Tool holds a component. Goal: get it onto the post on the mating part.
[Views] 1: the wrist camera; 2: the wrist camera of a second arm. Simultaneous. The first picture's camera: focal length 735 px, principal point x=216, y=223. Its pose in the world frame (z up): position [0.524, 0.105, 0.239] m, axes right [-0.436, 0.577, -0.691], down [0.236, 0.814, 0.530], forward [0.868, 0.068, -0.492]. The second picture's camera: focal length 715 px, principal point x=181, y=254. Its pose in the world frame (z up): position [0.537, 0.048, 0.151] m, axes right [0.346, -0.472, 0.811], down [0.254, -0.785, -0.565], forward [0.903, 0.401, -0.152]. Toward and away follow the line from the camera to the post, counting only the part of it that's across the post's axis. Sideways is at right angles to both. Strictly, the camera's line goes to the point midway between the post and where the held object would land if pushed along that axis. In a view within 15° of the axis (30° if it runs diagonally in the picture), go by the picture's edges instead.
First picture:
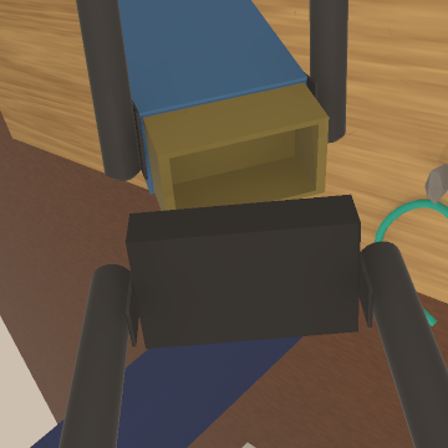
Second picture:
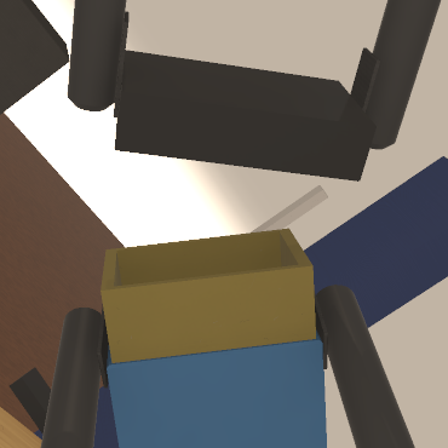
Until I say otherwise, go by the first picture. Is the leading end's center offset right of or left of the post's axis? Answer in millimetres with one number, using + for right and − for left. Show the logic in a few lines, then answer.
Leading end at x=244, y=258, post at x=246, y=175
Gap along the axis ≈ 26.3 mm
Pushed straight on, it lands at x=214, y=192
Its miss has a component of 36.4 px left
Scale that way ≈ 3.7 px/mm
Offset = 36.4 / 3.7 = 9.8 mm
Answer: -9.8

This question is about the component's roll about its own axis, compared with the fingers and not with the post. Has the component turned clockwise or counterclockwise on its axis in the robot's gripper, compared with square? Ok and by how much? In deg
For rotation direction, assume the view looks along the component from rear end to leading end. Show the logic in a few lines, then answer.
Across its leading end, its midline runs from x=139, y=266 to x=350, y=249
Square in the fingers, that would run from x=139, y=266 to x=350, y=249
So it's rolled about 0°
Answer: 0°

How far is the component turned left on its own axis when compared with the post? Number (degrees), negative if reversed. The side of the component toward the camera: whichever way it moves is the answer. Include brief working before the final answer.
Across its leading end, its midline runs from x=139, y=266 to x=350, y=249
Matched to the post, that would run from x=139, y=266 to x=350, y=249
So it's rolled about 0°
Answer: 0

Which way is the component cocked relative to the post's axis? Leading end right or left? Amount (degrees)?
Right, 11°

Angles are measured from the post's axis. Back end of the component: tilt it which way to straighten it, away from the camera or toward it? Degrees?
Away from the camera, 14°

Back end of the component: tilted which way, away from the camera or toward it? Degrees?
Toward the camera, 14°

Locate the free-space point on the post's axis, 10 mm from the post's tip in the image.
x=258, y=198

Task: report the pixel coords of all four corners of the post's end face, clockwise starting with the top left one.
x=157, y=155, x=328, y=117, x=324, y=192, x=168, y=230

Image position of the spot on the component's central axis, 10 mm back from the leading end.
x=246, y=283

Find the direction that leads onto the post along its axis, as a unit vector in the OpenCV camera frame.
[-0.28, -0.65, 0.71]

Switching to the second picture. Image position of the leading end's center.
x=231, y=138

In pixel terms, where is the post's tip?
x=202, y=257

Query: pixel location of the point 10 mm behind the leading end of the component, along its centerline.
x=239, y=96

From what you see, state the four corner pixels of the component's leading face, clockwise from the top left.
x=118, y=101, x=325, y=129, x=359, y=182, x=114, y=150

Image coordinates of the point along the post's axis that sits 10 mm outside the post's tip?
x=198, y=216

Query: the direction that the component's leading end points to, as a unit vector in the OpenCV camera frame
[-0.16, 0.86, 0.49]

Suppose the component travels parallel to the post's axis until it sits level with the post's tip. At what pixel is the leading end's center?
x=239, y=248
